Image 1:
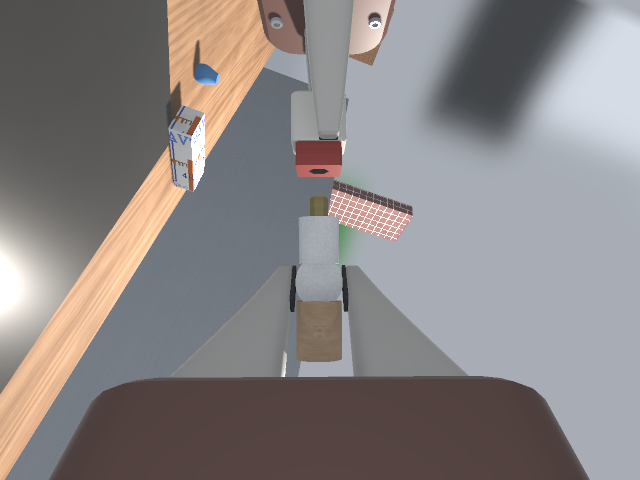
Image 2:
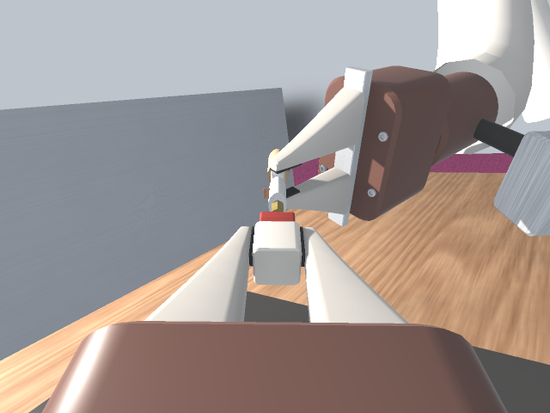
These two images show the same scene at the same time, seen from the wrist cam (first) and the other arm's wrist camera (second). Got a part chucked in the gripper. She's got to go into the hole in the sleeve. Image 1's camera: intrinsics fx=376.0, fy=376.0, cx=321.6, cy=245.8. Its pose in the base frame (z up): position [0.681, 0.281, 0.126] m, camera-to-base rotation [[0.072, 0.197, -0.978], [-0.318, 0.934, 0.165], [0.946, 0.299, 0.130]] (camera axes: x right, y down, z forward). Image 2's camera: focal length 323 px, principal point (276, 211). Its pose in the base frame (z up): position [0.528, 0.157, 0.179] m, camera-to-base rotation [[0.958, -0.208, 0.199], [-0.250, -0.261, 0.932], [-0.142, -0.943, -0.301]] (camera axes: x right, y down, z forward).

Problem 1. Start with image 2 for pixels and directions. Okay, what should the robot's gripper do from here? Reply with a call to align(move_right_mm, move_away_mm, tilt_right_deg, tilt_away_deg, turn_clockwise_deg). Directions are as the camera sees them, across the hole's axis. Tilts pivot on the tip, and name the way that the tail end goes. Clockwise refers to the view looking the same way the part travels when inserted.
align(0.0, 0.0, 0, 0, 0)
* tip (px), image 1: (318, 197)
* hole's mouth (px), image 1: (318, 171)
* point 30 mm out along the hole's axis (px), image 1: (319, 261)
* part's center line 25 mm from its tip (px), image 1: (319, 273)
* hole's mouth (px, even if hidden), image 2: (277, 226)
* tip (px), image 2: (277, 214)
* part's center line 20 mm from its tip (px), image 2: (277, 190)
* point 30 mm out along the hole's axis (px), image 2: (277, 189)
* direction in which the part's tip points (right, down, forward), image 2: [-0.01, 0.57, -0.82]
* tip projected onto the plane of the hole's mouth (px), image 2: (277, 226)
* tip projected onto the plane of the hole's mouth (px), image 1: (318, 171)
